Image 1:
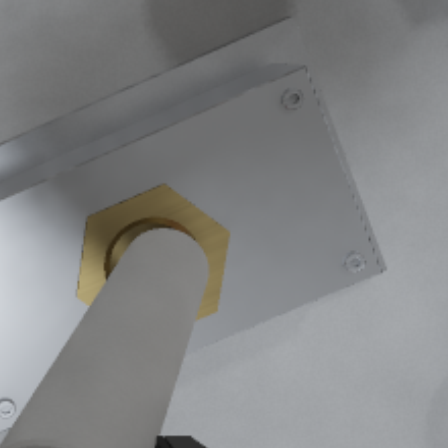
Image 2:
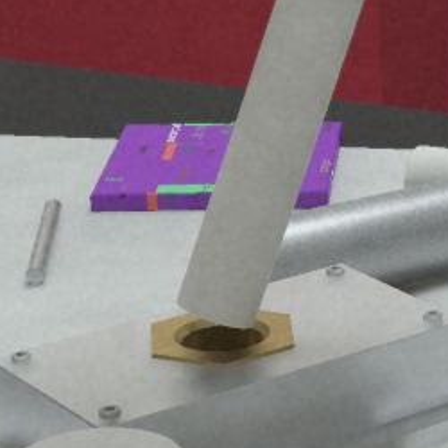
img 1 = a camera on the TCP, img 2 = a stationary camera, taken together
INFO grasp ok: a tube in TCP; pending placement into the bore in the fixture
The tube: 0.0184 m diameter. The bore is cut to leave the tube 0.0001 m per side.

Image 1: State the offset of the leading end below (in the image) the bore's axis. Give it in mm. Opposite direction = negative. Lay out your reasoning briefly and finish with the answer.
Leading end at [165, 269], bore at [153, 265]
Gap along the axis ≈ 5.4 mm
Pushed straight in, it lands at [158, 263]
Its miss has a component of 2.0 px toward the top of the picture
Scale that way ≈ 4.35 px/mm
Offset = 2.0 / 4.35 = 0.5 mm
Answer: -0.5
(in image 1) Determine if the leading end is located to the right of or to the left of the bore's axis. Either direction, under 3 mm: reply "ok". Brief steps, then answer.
Leading end at [165, 269], bore at [153, 265]
Gap along the axis ≈ 5.4 mm
Pushed straight in, it lands at [158, 263]
Its miss has a component of 5.6 px to the right
Scale that way ≈ 4.47 px/mm
Offset = 5.6 / 4.47 = 1.3 mm
Answer: ok
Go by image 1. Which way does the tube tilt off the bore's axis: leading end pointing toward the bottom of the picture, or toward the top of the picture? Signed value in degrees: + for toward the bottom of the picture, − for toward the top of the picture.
-3
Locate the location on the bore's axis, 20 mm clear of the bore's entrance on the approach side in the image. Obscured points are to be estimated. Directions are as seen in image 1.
[177, 289]
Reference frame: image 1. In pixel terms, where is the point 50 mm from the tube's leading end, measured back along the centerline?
[125, 352]
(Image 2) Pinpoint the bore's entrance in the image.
[221, 333]
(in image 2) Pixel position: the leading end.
[215, 312]
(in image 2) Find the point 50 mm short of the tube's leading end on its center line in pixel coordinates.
[284, 106]
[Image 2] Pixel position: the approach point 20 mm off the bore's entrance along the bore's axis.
[216, 251]
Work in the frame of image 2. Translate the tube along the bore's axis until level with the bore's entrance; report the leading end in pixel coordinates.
[216, 334]
